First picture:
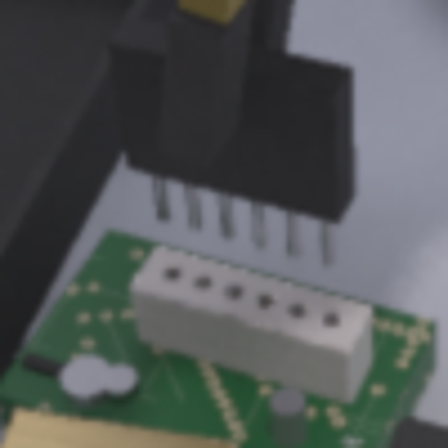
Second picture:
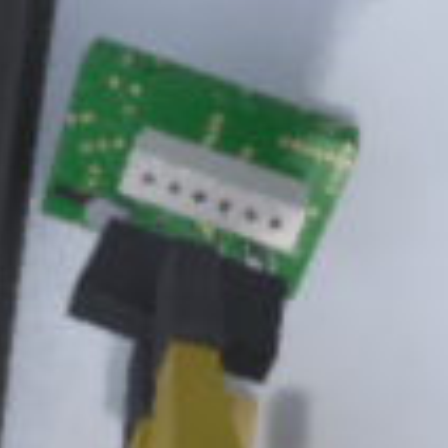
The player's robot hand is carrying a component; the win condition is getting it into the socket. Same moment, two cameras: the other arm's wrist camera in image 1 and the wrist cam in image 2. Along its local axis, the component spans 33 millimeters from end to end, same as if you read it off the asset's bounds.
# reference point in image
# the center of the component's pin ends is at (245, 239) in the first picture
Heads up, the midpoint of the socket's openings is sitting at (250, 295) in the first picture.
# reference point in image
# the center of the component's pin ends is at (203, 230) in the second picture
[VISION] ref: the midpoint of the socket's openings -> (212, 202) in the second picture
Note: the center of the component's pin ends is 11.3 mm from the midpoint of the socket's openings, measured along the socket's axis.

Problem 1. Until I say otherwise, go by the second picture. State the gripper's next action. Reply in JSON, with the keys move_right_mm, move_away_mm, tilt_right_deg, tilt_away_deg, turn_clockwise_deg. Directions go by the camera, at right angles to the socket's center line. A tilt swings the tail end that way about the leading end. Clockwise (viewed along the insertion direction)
{"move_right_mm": 0.1, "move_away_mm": 0.2, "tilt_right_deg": 0, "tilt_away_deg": 0, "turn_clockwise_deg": 0}
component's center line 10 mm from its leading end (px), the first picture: (240, 187)
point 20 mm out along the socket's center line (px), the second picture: (196, 256)
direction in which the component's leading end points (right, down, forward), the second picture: [0.20, -0.29, 0.93]
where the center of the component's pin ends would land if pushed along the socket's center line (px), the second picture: (211, 201)
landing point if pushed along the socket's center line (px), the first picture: (249, 294)
